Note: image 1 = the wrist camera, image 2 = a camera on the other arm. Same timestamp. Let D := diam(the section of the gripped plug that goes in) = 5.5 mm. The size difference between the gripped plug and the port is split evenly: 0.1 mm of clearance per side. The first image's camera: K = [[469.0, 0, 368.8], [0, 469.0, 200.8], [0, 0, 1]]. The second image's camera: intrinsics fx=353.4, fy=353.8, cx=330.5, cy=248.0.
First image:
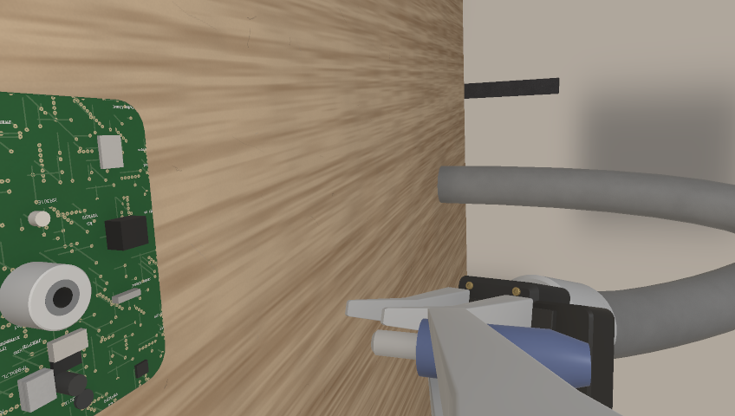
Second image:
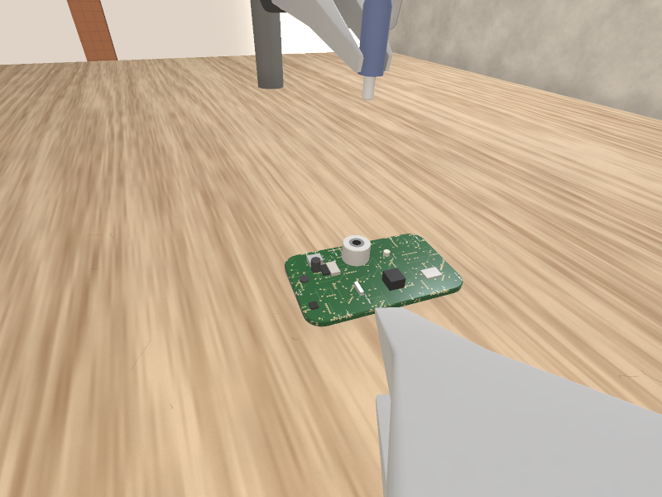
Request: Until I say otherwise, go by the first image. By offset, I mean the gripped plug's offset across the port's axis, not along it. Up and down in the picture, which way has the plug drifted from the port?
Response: Down
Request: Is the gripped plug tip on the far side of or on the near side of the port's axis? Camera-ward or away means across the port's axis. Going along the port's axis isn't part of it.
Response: far side
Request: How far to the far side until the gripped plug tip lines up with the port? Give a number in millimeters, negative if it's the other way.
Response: -7
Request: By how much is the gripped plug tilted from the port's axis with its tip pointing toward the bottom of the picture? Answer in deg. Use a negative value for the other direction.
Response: 2
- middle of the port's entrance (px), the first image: [62, 297]
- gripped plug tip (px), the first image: [373, 341]
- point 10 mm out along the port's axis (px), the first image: [89, 300]
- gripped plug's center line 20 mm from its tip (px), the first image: [464, 351]
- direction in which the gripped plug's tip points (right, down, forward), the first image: [-0.95, 0.00, 0.32]
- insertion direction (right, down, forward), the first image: [-0.94, -0.02, 0.35]
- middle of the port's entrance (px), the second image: [356, 242]
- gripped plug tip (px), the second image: [367, 99]
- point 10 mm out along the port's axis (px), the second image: [357, 229]
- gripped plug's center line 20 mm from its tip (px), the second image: [372, 51]
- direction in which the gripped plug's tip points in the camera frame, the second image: [-0.05, 0.79, 0.60]
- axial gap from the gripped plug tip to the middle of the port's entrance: 88 mm
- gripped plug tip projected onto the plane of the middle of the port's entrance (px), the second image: [354, 249]
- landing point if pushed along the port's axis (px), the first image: [85, 303]
